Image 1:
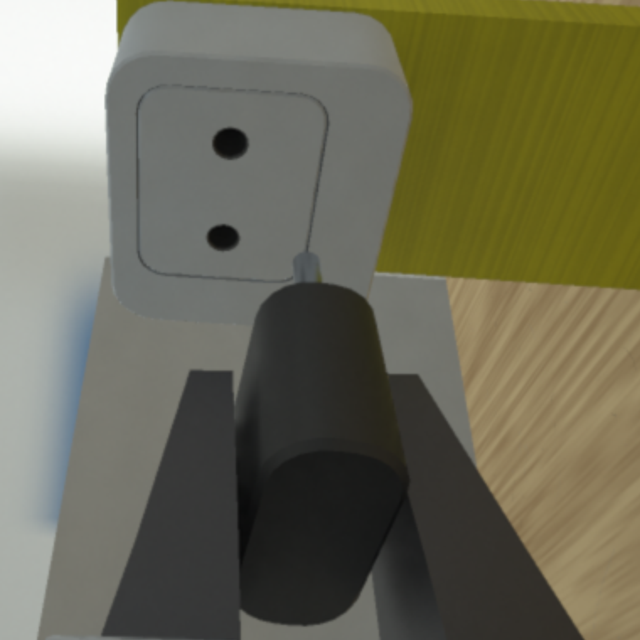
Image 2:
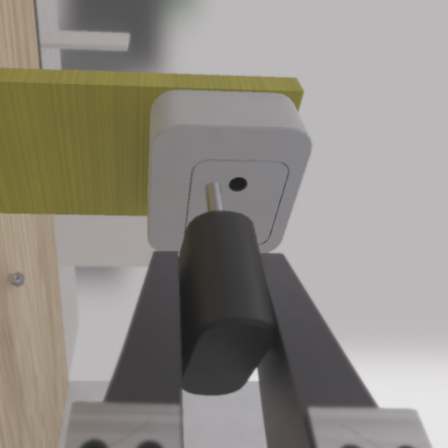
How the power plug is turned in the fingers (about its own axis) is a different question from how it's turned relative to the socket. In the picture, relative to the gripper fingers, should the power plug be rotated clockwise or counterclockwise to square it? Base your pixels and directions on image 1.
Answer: It should be rotated counterclockwise.
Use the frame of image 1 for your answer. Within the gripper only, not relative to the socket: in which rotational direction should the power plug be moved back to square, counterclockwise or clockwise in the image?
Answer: Counterclockwise
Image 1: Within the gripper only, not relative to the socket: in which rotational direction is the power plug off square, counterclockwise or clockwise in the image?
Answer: Clockwise
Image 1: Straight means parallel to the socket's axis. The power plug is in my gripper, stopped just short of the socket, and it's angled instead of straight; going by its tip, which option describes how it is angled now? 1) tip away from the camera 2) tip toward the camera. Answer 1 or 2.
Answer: 1
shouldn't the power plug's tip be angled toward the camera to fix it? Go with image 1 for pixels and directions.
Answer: yes
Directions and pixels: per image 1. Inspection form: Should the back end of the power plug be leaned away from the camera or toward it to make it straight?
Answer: The back end should be leaned 3.4° away from the camera.
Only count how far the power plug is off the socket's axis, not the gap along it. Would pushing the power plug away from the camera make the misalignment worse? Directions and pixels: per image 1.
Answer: Yes
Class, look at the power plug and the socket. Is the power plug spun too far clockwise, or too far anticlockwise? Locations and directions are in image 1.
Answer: clockwise
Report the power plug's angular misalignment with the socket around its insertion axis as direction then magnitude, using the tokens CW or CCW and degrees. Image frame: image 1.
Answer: CW 5.4
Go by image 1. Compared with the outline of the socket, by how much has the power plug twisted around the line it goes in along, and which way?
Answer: Clockwise, 5.4°.
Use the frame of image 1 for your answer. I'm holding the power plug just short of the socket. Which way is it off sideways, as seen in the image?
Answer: Right.
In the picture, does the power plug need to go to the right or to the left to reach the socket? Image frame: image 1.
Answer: It needs to go to the left.
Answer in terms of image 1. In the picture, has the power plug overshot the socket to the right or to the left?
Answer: It has overshot to the right.
